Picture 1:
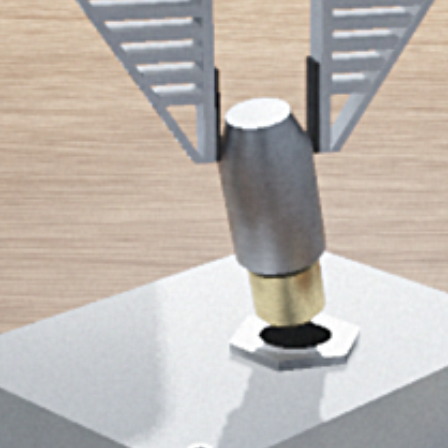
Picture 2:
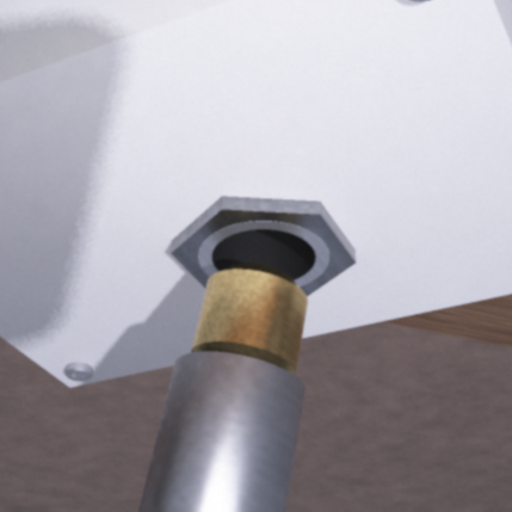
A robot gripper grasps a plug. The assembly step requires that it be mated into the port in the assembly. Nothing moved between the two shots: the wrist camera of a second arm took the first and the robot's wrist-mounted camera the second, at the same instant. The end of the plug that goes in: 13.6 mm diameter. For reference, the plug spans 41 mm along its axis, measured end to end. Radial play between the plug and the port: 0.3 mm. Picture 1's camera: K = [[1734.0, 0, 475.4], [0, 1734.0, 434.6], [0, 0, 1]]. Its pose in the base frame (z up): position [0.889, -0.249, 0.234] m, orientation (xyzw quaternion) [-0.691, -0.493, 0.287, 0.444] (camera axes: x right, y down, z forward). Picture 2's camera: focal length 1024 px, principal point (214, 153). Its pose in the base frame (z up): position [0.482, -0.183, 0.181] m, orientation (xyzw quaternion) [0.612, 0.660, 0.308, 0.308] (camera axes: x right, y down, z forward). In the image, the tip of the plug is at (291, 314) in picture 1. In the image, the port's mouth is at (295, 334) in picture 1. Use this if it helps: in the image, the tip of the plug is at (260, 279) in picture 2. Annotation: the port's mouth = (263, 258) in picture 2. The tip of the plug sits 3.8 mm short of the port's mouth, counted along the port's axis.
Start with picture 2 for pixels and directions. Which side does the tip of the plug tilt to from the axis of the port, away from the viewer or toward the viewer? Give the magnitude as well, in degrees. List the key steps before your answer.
If it were straight, the plug would be seen about 59° from end-on
It's seen about 65° from end-on
Its rear end leans 65 - 59 = 6° away from the viewer, so its tip points toward the viewer
=> 6 deg toward

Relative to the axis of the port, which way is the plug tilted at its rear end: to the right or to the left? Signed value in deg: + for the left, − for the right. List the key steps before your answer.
Tip at (260, 279)
20 mm back along its center line: (230, 425)
If it were straight, that would be at (260, 421)
The difference has a component of 30.3 px to the left
At about 8.2 px/mm, that's 30.3 / 8.2 = 3.7 mm
Its rear end leans asin(3.7 / 20) = 11° that way, so its tip points to the right
=> 11

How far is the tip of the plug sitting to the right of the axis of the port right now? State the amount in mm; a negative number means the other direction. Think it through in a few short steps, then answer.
Tip at (260, 279), port at (263, 258)
Gap along the axis ≈ 3.8 mm
Pushed straight in, it lands at (260, 255)
Its miss has a component of 3.3 px to the left
Scale that way ≈ 7.38 px/mm
Offset = 3.3 / 7.38 = 0.4 mm
=> -0.4
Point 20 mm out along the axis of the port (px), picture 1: (295, 233)
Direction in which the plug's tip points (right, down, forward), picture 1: [0.08, 0.80, 0.59]
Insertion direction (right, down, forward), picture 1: [-0.04, 0.90, 0.44]
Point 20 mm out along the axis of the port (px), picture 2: (263, 395)
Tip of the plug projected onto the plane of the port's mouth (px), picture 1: (292, 333)
